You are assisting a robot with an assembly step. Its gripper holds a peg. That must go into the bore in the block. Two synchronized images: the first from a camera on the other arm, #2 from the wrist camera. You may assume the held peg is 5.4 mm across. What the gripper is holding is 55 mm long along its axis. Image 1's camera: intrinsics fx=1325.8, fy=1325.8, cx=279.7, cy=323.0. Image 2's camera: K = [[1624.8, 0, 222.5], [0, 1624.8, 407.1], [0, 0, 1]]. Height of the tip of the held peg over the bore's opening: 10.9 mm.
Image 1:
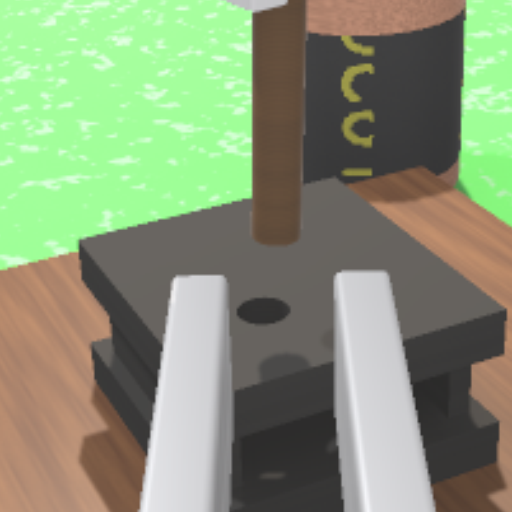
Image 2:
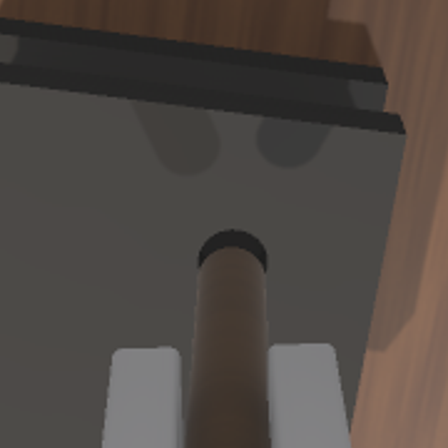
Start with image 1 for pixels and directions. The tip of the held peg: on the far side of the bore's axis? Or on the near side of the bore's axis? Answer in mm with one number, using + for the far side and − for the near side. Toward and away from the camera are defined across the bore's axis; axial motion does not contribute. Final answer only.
-2
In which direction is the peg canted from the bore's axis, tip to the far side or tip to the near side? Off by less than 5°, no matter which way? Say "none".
none
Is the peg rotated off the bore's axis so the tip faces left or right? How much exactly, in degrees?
left, 3°
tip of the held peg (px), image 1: (276, 234)
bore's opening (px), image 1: (263, 310)
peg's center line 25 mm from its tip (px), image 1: (279, 11)
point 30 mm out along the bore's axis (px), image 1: (251, 58)
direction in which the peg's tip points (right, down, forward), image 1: [-0.02, 0.84, 0.54]
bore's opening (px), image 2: (232, 262)
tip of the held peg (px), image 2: (231, 279)
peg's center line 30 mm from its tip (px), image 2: (228, 435)
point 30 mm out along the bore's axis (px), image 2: (239, 420)
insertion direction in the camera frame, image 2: [-0.01, -0.45, 0.89]
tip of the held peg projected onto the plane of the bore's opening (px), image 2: (229, 231)
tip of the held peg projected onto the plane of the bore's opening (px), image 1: (279, 320)
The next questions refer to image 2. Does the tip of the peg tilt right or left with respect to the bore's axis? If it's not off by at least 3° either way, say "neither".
neither
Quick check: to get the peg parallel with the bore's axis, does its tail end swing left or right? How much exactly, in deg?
right, 1°
